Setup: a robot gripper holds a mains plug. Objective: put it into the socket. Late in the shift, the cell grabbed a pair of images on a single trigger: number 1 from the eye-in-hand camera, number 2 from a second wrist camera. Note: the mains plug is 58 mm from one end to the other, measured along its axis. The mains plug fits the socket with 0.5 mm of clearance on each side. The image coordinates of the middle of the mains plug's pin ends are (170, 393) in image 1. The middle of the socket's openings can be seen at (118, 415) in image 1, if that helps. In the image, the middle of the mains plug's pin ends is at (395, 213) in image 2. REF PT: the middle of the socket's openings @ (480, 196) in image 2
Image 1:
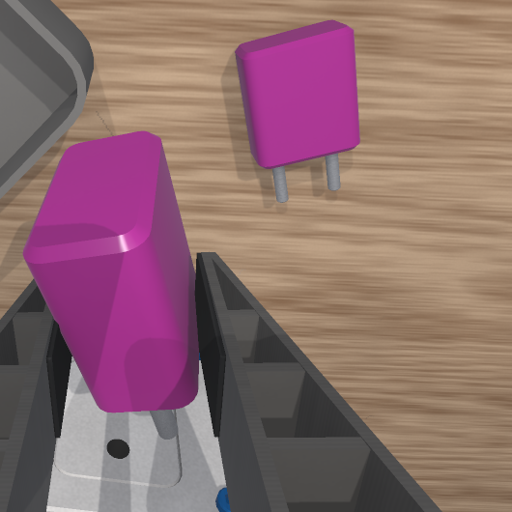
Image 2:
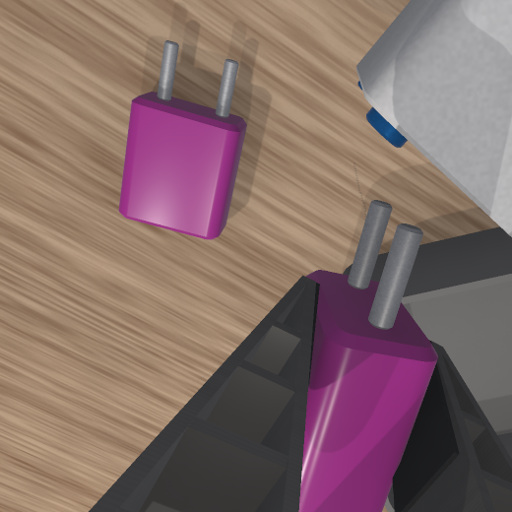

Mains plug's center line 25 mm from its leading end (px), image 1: (144, 318)
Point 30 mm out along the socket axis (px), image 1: (142, 317)
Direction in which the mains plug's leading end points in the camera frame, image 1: [0.27, 0.78, 0.57]
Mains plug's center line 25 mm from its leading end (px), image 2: (356, 338)
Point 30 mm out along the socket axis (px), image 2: (367, 306)
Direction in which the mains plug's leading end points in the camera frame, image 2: [0.27, -0.92, -0.29]
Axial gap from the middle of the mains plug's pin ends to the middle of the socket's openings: 12.0 mm
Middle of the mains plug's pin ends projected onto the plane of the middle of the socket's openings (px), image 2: (444, 162)
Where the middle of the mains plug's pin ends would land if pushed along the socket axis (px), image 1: (159, 429)
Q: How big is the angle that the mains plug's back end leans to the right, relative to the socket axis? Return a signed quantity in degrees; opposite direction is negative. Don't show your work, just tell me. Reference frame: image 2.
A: 27
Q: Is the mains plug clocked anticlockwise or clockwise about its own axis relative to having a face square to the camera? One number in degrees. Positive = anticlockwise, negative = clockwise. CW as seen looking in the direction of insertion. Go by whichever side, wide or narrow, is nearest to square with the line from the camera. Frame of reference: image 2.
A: -19
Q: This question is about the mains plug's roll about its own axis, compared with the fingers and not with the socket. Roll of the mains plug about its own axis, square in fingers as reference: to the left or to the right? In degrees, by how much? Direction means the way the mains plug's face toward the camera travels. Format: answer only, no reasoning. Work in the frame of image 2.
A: 6° right
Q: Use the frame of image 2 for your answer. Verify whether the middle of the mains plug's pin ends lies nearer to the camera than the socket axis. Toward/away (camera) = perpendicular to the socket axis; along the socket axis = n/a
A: Yes
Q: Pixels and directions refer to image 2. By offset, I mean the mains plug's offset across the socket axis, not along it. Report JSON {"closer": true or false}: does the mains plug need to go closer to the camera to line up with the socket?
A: {"closer": false}
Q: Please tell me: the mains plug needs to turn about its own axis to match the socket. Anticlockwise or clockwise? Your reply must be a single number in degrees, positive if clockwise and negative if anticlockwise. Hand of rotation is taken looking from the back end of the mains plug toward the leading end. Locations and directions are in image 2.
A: -7
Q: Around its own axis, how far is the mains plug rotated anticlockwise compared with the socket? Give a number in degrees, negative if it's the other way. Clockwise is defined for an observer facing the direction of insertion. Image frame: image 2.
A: -7
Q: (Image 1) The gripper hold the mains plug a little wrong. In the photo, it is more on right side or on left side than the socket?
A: Right side
